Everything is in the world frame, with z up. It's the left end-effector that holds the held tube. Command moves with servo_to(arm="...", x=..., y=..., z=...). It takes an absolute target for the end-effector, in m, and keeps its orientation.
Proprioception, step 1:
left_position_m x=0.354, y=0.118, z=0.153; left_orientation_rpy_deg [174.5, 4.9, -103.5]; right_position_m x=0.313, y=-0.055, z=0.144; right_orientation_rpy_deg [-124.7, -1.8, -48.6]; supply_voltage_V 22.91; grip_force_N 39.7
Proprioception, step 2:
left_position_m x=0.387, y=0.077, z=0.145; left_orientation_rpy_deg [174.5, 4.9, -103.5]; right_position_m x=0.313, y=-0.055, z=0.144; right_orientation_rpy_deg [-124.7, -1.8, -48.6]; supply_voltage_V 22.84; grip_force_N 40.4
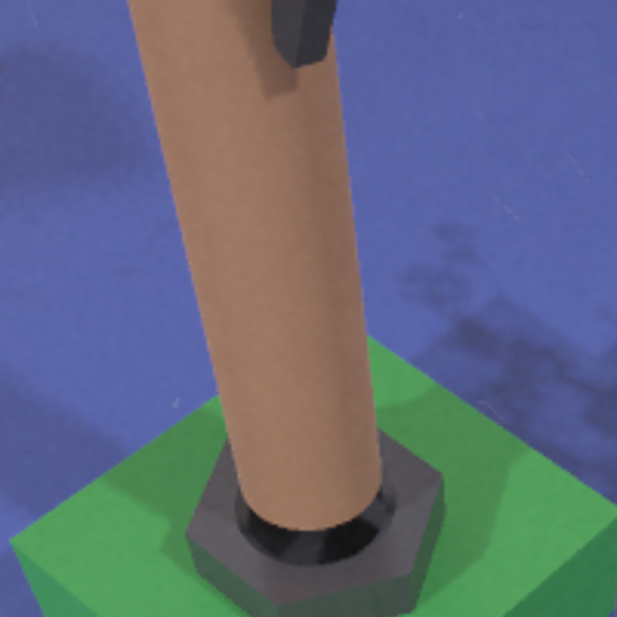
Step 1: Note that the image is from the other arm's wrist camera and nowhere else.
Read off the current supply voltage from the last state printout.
22.84 V
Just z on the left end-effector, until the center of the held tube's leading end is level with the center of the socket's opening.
servo_to(arm="left", x=0.387, y=0.077, z=0.138)
